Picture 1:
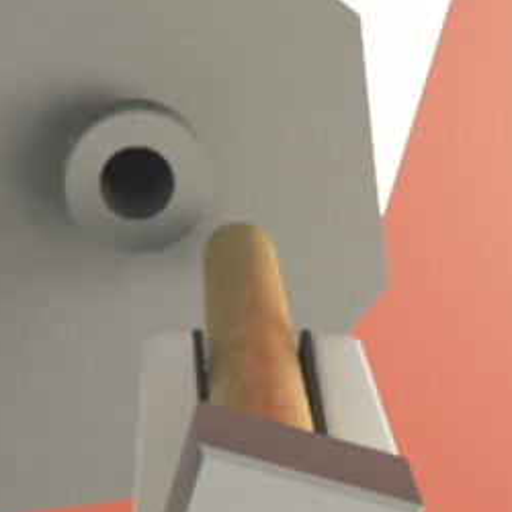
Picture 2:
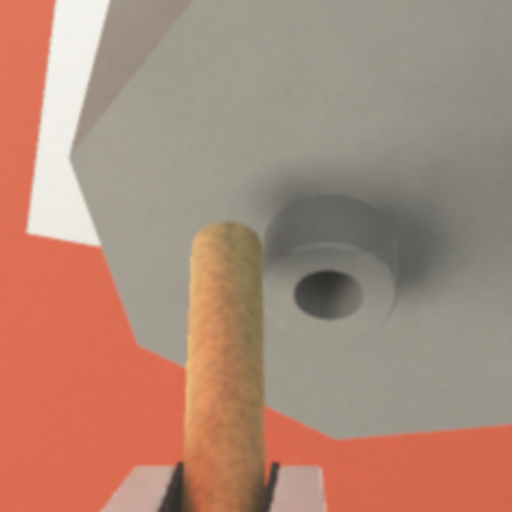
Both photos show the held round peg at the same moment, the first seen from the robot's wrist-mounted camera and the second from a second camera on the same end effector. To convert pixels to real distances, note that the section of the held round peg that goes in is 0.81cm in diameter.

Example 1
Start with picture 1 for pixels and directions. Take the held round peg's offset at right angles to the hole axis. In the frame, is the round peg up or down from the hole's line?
It's down from the line in the frame.

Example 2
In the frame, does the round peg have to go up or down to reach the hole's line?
It has to go up in the frame.

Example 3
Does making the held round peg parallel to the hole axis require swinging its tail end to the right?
yes

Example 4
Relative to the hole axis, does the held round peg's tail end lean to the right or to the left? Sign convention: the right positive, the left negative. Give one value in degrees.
-4.5

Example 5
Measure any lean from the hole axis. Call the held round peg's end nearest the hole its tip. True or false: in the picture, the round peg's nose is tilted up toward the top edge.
True

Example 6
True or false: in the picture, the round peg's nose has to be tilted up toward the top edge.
False
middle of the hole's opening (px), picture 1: (136, 183)
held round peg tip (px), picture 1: (238, 256)
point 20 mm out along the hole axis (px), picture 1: (145, 224)
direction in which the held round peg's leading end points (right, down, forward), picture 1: [0.08, -0.21, 0.97]
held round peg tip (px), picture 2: (227, 248)
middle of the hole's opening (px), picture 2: (328, 295)
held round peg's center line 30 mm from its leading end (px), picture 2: (224, 444)
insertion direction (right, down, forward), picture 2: [0.00, -0.68, 0.74]
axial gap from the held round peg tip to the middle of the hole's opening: 0.5 mm
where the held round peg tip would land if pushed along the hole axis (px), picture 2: (227, 245)
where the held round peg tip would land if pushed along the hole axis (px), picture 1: (238, 255)
